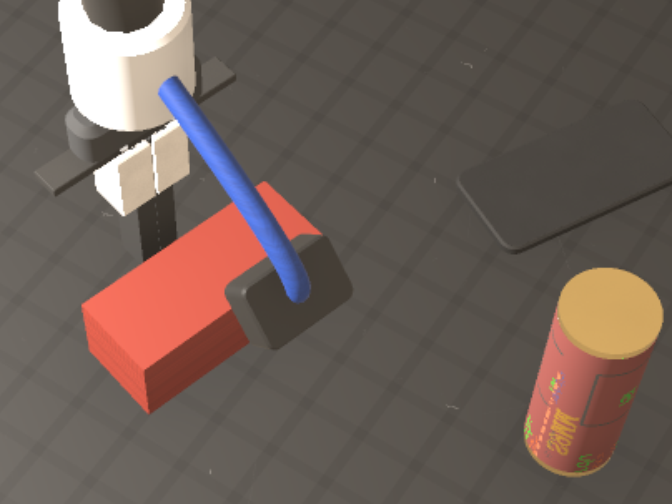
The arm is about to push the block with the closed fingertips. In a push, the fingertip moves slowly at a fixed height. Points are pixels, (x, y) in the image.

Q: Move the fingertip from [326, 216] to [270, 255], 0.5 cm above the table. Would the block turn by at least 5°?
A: No.
